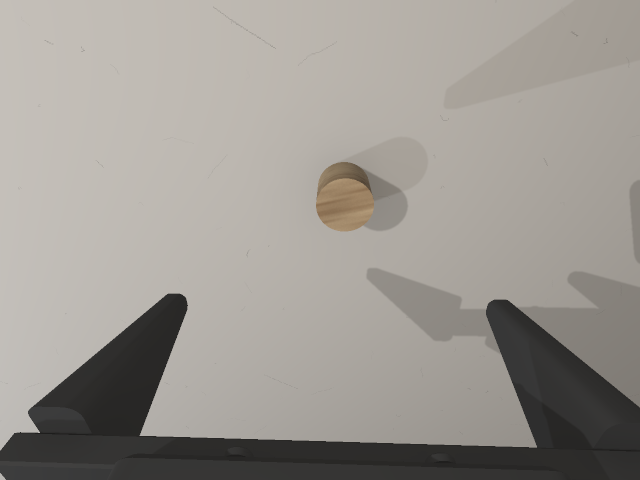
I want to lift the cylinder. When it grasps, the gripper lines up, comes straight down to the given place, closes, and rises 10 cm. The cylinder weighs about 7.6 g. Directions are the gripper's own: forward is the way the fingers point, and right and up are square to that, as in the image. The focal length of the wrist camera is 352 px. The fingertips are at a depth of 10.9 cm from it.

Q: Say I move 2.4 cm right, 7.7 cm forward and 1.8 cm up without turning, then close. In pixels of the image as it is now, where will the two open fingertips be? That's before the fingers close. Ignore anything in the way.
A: (287, 167) and (484, 169)

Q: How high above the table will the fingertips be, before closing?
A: 0.7 cm

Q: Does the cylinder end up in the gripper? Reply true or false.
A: false
